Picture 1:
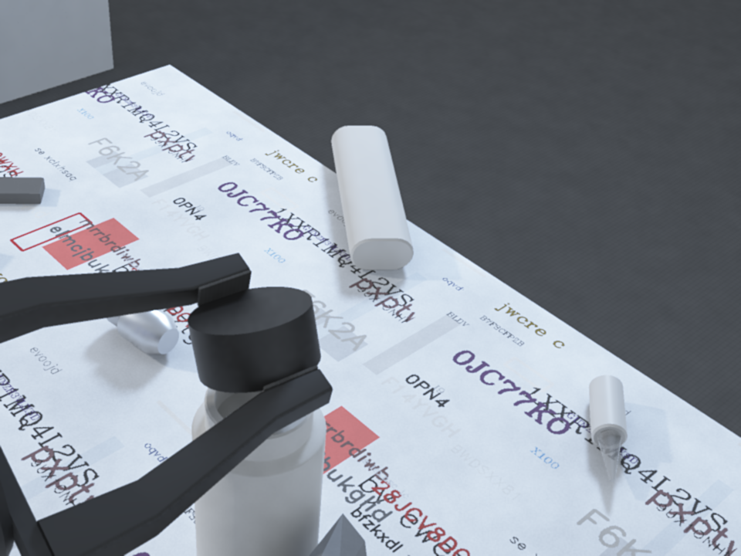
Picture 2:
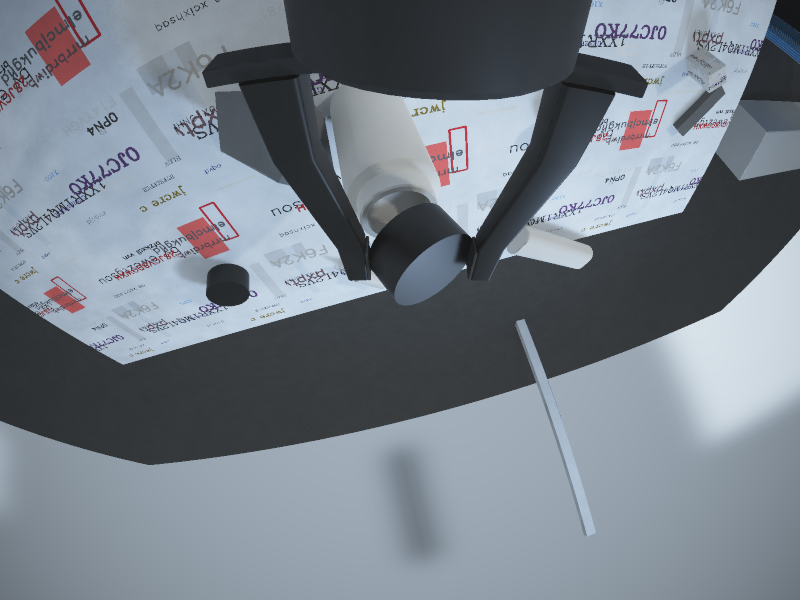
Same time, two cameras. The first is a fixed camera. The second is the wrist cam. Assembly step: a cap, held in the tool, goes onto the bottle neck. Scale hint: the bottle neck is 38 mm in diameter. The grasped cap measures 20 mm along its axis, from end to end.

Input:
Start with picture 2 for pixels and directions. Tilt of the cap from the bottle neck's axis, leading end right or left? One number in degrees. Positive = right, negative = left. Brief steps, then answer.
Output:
Leading end at [407, 239]
20 mm back along its center line: [434, 270]
If it were straight, that would be at [418, 276]
The difference has a component of 17.3 px right
At about 2.39 px/mm, that's 17.3 / 2.39 = 7.2 mm
Its back end leans asin(7.2 / 20) = 21° that way, so its leading end points left
Final answer: -21

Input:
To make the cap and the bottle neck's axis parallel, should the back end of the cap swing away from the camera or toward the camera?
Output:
Toward

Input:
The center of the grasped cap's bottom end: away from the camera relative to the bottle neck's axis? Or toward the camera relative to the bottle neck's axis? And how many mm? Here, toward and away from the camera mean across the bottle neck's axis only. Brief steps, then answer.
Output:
Picture 2: leading end at [407, 239], bottle neck at [400, 215]
Picture 1: leading end at [260, 365], bottle neck at [259, 397]
Let g be the gap along the axis, d the offset away from picture 2's camera, and s the offset to the right in picture 2
s ≈ 0.0 mm
In picture 2 it looks 11.3 mm out along the axis: 0.75 g + 0.67 d = 11.3
In picture 1 it looks 0.0 mm across the axis (right is positive): 0.75 d - 0.67 s = 0.0
Solving: g = 15.1 mm, d = 0.0 mm
Final answer: 0.0 mm
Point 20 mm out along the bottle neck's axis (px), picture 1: [260, 355]
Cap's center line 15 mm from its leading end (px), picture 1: [252, 324]
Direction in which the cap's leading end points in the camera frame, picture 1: [0.13, 0.93, 0.33]
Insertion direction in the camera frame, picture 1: [-0.07, 0.78, 0.62]
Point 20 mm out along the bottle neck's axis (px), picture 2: [410, 248]
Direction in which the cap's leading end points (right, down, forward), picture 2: [-0.56, -0.72, 0.41]
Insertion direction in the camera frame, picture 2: [-0.22, -0.84, 0.49]
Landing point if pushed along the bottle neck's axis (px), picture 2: [400, 215]
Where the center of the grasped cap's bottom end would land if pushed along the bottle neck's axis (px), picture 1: [259, 397]
